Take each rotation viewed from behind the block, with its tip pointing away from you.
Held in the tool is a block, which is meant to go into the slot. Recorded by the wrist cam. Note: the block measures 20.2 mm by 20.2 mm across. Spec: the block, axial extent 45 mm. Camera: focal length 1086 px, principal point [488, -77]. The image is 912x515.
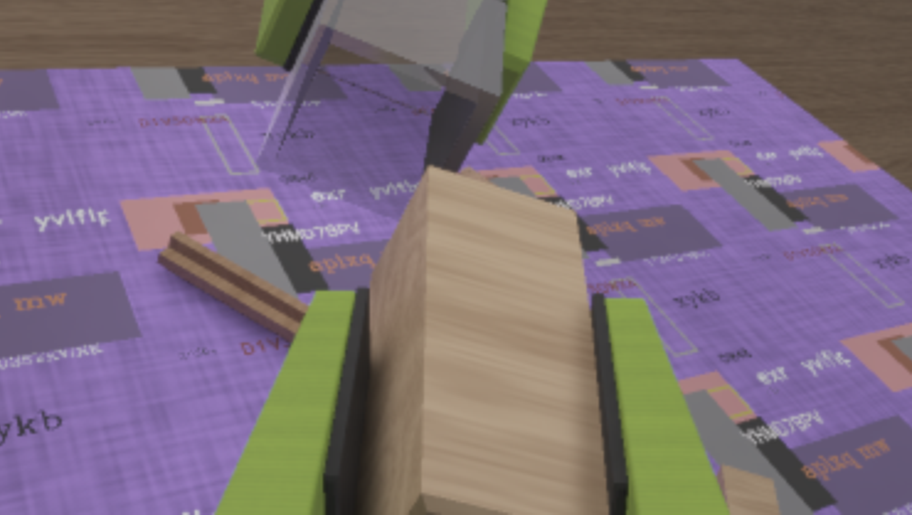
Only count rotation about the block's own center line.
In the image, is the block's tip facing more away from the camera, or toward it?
away
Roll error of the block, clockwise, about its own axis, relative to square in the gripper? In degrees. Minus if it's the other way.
22
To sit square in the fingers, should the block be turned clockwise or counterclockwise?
counterclockwise
